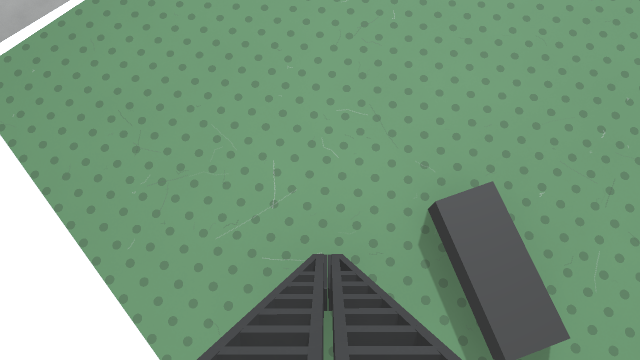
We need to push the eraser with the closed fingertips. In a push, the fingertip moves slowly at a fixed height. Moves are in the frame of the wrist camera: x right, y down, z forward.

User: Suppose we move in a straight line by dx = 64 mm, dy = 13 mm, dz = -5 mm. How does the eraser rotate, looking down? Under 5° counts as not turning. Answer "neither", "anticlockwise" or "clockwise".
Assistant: anticlockwise

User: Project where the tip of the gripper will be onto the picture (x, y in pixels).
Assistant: (503, 302)
